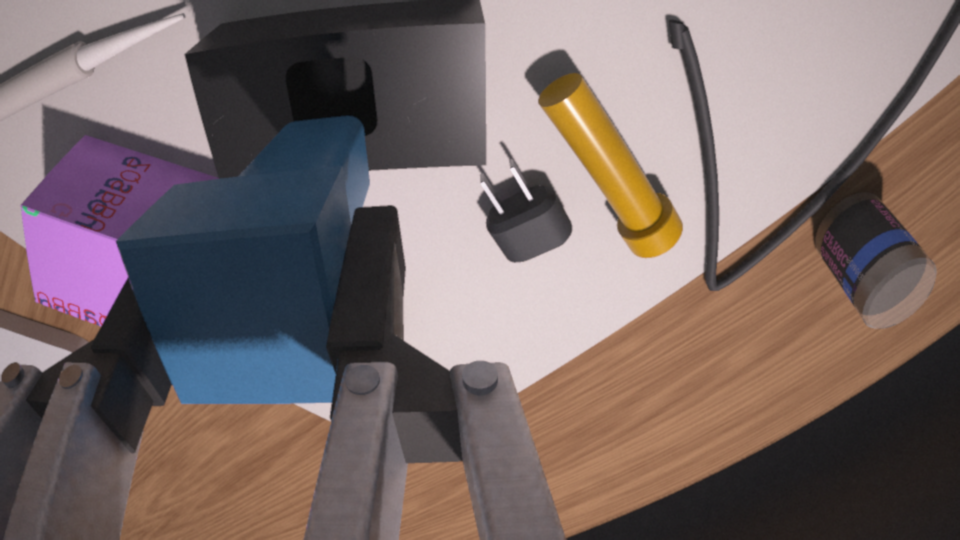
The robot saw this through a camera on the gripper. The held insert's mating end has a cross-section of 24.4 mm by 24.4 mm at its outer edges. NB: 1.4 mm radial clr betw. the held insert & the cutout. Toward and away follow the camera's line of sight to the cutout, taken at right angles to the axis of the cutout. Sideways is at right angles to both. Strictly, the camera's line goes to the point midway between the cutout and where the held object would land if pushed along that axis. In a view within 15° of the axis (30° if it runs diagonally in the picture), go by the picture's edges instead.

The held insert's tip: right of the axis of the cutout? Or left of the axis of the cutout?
Right
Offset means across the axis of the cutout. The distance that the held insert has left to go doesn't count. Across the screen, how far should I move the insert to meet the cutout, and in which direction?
5 mm to the left
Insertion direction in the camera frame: [-0.04, -0.66, 0.75]
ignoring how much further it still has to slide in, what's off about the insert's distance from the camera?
it's too far
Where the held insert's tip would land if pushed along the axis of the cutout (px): (336, 131)
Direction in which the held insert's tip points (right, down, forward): [-0.06, -0.50, 0.86]
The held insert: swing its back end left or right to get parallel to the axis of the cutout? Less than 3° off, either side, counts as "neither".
Right
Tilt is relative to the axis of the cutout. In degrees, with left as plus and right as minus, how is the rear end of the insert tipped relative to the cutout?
+4°
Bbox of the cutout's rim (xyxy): [282, 55, 379, 141]
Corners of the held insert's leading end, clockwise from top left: (279, 123), (362, 114), (371, 194), (293, 200)
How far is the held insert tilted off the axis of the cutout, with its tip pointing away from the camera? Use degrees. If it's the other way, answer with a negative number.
10
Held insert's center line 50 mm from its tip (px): (281, 236)
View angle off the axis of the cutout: 26°
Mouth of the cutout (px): (331, 100)
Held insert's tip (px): (325, 159)
